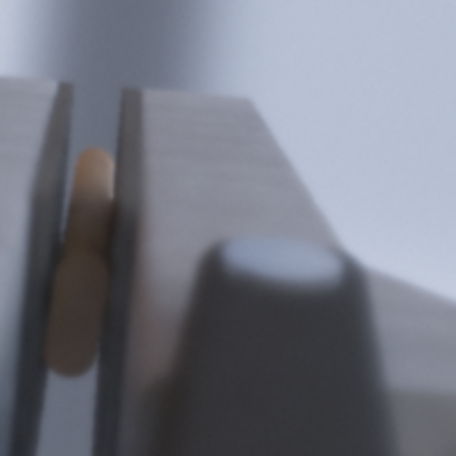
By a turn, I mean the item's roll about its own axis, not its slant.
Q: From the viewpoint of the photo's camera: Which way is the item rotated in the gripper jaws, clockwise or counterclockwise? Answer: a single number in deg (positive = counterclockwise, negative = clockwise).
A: -4
